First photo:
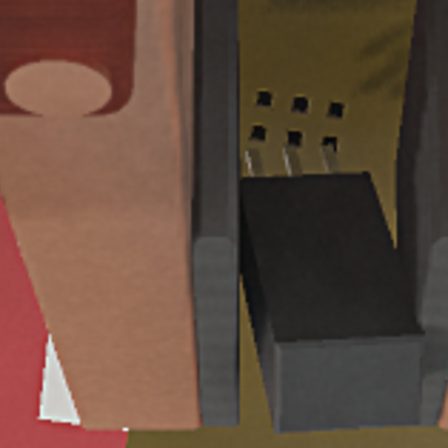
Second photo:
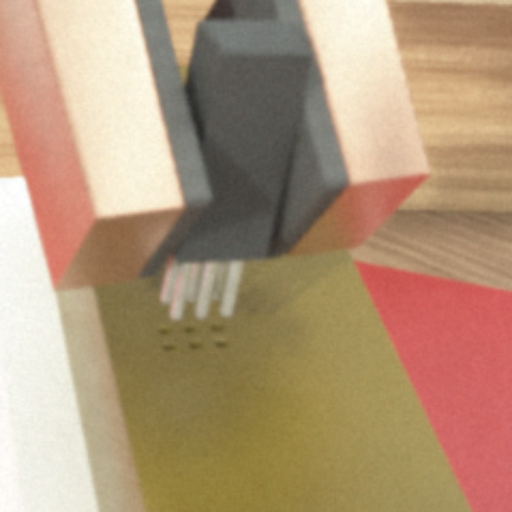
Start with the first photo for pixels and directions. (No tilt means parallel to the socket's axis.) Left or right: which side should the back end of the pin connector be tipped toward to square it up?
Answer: Left
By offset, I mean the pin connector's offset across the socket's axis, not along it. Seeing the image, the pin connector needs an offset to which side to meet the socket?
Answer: The right
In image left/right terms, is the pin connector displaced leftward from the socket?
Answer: Yes
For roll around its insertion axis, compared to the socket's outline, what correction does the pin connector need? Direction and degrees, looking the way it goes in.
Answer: Clockwise 9°
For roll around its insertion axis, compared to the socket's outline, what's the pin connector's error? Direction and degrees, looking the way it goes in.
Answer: Counterclockwise 9°
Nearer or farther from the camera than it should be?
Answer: farther
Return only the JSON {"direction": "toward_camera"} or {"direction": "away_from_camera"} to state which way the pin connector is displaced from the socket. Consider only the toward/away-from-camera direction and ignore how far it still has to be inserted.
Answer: {"direction": "away_from_camera"}
